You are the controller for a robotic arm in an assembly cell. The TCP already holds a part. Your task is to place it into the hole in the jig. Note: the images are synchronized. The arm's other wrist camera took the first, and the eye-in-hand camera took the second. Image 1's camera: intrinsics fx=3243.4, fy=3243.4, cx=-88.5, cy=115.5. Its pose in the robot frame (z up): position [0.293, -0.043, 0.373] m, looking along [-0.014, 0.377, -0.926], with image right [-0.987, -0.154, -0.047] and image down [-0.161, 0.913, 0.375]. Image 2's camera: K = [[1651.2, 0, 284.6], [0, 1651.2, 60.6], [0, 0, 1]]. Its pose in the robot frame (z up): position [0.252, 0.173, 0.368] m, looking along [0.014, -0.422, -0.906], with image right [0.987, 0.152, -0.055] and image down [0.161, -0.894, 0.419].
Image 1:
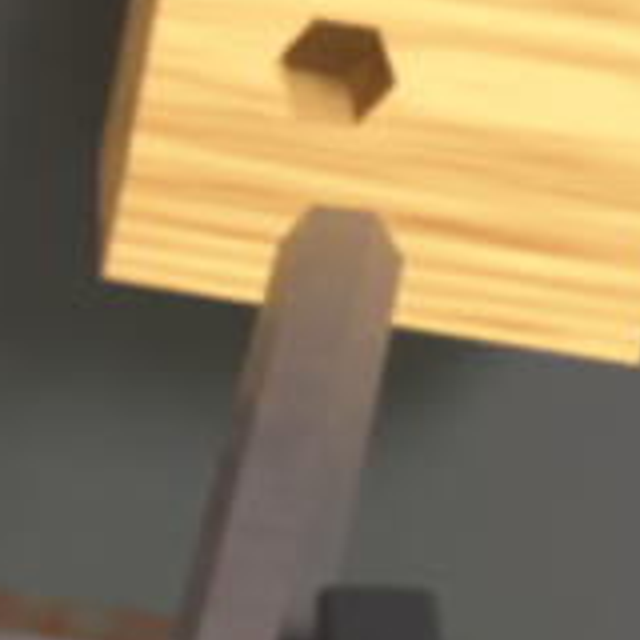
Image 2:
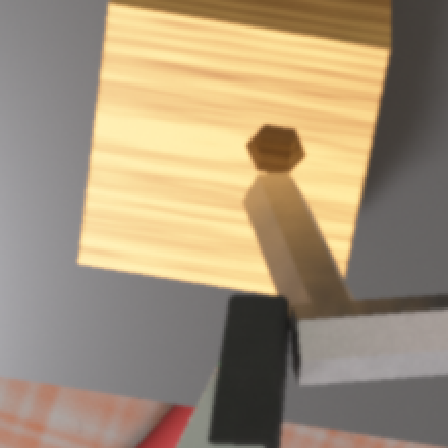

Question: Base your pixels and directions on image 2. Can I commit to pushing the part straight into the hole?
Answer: No. Tilt the part's rear end 10.1 degrees left and 12.1 degrees away from the camera, pivoting on its tip. Turn it 9.1 degrees clockwise, as seen from its rear end. Shift the part 0.5 mm left and 4.6 mm away from the camera. Then push it straight in.
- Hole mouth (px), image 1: (335, 73)
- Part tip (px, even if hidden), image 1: (341, 247)
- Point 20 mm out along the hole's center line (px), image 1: (355, 171)
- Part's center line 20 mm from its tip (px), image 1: (302, 412)
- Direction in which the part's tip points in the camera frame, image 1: [0.24, -0.53, 0.81]
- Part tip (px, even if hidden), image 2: (273, 198)
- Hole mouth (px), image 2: (276, 150)
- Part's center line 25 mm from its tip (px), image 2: (298, 257)
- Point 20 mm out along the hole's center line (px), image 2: (268, 211)
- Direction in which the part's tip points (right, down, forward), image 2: [-0.14, -0.24, 0.96]
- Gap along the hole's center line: 23.8 mm
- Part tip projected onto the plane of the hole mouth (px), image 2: (282, 125)
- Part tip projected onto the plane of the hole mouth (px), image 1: (319, 125)
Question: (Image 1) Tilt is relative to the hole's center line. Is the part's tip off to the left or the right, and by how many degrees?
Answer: The right, 13.5°
